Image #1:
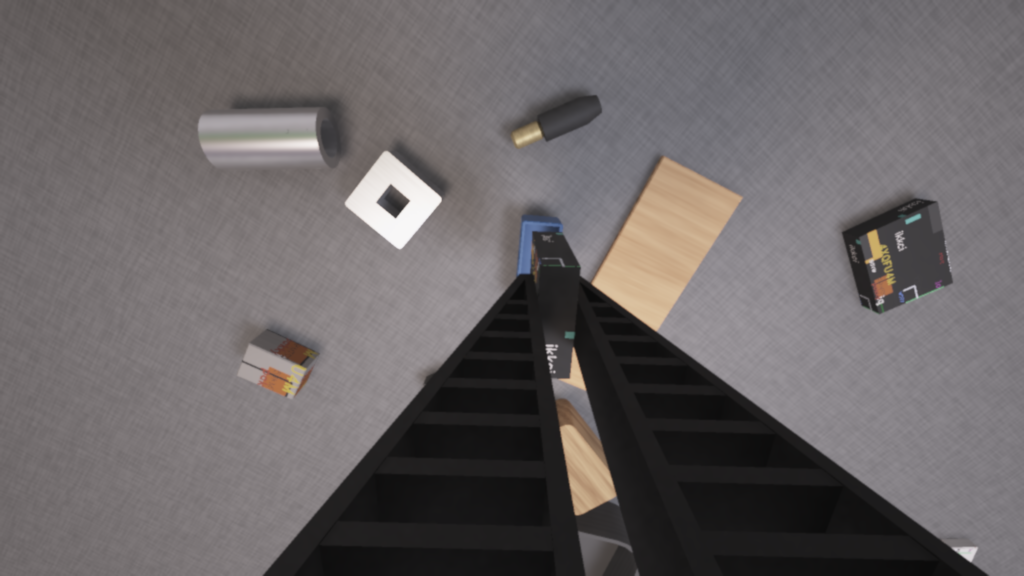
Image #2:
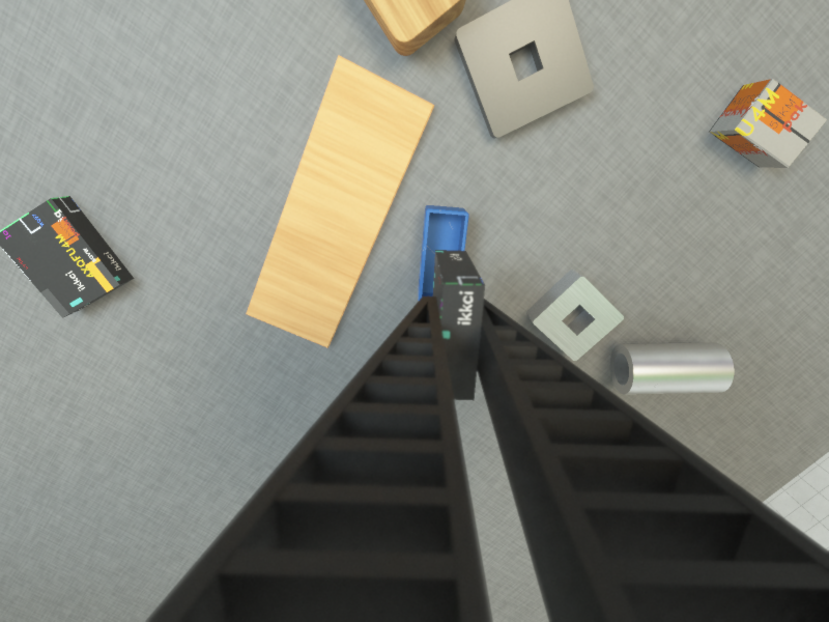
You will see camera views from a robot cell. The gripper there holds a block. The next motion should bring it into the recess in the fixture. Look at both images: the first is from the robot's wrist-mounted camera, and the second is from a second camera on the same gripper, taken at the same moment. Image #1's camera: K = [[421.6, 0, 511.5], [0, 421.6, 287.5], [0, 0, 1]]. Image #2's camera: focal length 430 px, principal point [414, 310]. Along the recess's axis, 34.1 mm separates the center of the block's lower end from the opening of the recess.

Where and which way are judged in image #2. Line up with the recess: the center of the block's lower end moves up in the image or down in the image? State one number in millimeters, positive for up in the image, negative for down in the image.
7
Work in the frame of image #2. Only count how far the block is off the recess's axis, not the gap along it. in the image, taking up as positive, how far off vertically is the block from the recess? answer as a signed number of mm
-7 mm
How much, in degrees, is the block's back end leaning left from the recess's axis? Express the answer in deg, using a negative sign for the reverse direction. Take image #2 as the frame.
0.0
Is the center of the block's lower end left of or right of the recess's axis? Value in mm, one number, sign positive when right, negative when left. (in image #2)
0
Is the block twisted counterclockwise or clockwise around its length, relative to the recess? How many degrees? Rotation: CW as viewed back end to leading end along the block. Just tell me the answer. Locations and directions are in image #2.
2.5° counterclockwise
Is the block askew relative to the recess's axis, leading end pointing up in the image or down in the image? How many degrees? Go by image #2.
0.0°
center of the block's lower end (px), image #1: [544, 276]
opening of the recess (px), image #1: [538, 267]
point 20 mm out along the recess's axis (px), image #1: [540, 281]
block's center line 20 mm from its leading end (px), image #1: [548, 294]
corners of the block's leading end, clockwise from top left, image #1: [532, 231], [562, 232], [555, 319], [527, 318]
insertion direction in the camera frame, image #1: [0.00, -0.34, 0.94]
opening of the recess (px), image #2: [442, 259]
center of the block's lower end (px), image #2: [447, 296]
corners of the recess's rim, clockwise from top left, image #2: [429, 212], [465, 215], [455, 302], [421, 300]
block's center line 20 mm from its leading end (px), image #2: [452, 314]
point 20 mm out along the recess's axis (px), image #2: [445, 270]
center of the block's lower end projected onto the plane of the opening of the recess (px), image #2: [442, 273]
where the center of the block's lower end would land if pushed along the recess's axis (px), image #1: [538, 253]
